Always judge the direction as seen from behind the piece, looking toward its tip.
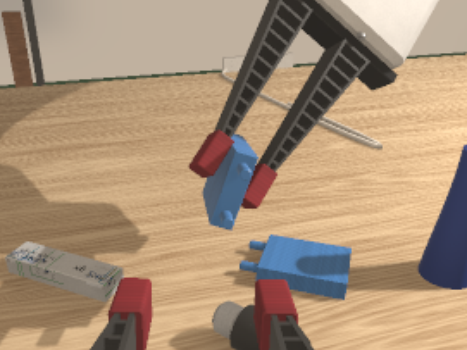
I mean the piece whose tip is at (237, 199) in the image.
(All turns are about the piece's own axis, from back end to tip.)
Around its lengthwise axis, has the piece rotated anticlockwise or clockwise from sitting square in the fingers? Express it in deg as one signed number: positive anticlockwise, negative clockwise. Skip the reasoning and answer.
-19

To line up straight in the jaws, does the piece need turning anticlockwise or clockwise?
anticlockwise
